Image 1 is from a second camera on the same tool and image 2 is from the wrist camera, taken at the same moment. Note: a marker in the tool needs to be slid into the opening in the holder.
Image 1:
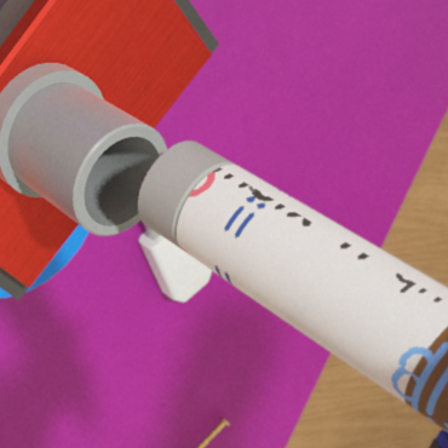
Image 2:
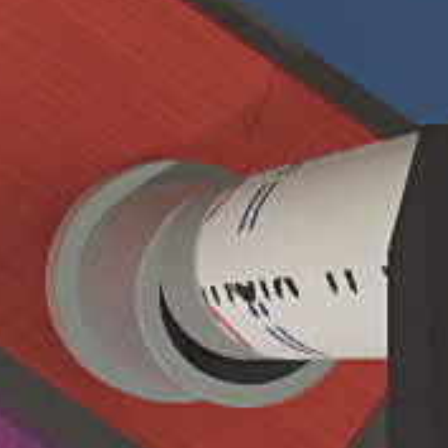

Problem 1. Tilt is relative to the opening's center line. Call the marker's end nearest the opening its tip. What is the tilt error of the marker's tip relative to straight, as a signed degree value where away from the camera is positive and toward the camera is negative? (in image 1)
-6°
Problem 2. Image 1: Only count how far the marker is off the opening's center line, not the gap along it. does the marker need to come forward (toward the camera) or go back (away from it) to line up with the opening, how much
forward, 1.1 mm
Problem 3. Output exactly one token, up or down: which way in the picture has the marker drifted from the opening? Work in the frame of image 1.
up
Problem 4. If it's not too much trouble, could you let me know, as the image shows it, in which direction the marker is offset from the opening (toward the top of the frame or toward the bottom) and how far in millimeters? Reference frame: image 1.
Toward the top of the frame, 4.0 mm
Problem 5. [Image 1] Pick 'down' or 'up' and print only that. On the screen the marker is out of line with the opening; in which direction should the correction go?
down
